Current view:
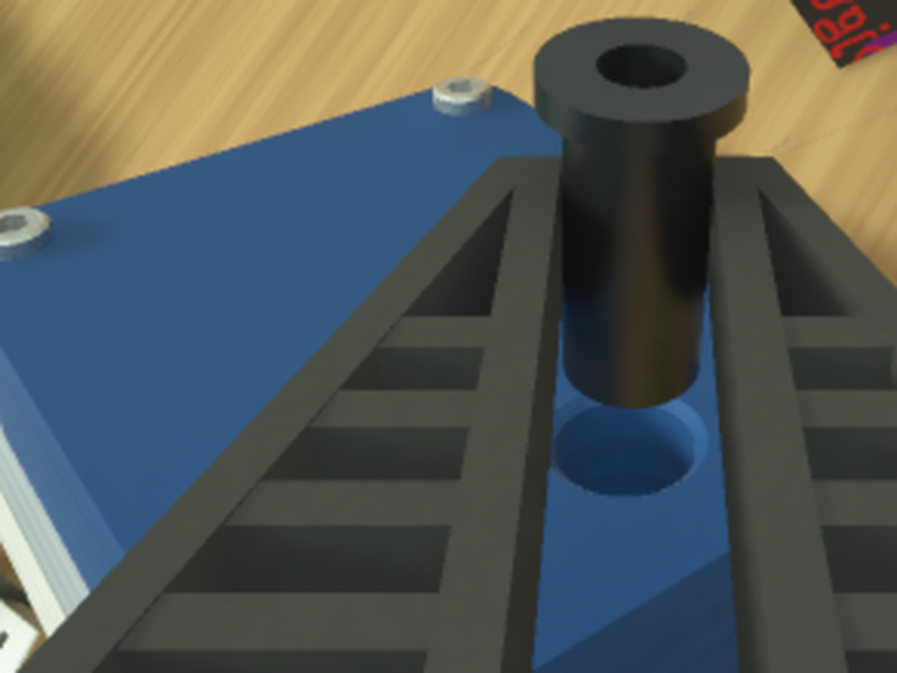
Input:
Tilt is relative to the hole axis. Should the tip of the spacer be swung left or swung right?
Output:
It should be swung right.
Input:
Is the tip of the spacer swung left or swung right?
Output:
It's swung left.
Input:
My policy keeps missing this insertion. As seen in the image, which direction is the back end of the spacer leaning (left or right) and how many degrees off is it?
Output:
Right, 2 degrees
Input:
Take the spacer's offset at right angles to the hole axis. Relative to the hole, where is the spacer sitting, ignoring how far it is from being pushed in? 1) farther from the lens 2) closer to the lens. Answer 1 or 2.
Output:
2
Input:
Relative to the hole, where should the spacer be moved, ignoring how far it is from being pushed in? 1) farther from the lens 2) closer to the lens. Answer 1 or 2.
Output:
1
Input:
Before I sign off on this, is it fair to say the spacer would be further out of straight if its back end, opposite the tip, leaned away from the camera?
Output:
No
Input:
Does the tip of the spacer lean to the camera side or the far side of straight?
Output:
It leans to the far side, by 5°.
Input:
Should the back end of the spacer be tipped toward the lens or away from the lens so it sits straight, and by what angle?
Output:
Away from the lens, 5°
